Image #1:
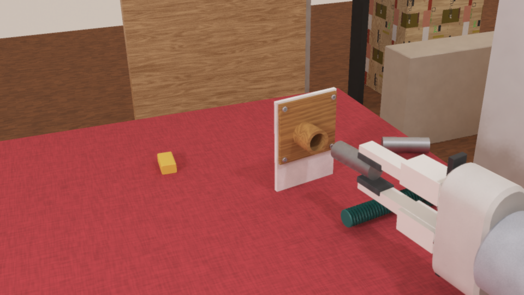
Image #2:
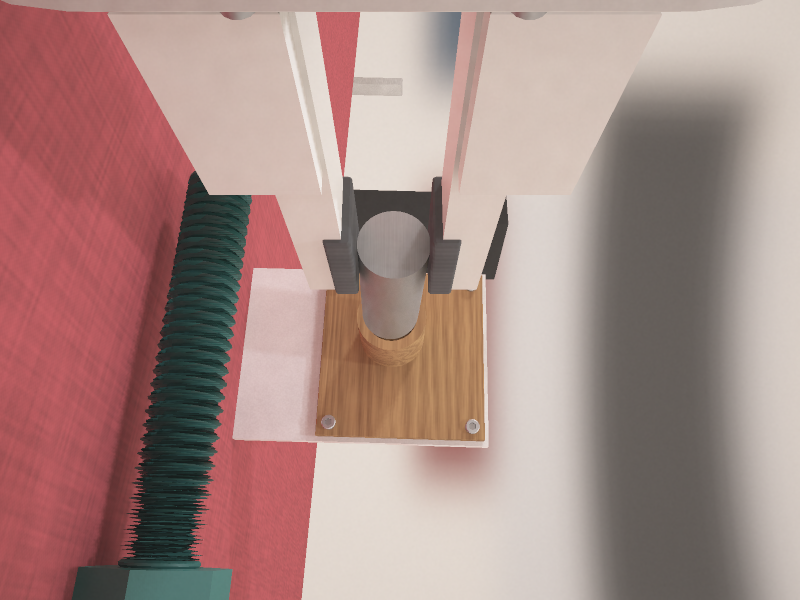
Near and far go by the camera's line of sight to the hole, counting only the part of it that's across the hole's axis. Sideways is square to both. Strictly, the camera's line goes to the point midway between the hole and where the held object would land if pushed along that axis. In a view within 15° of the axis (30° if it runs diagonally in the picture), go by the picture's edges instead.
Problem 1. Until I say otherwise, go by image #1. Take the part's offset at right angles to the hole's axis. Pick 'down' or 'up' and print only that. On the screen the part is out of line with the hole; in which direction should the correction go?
down
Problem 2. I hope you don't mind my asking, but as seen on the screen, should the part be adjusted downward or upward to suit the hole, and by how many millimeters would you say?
Downward, 4.9 mm
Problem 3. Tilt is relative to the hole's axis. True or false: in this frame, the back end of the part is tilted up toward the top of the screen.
True
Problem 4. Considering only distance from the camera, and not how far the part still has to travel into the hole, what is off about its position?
It is too far from the camera
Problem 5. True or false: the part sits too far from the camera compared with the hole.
True
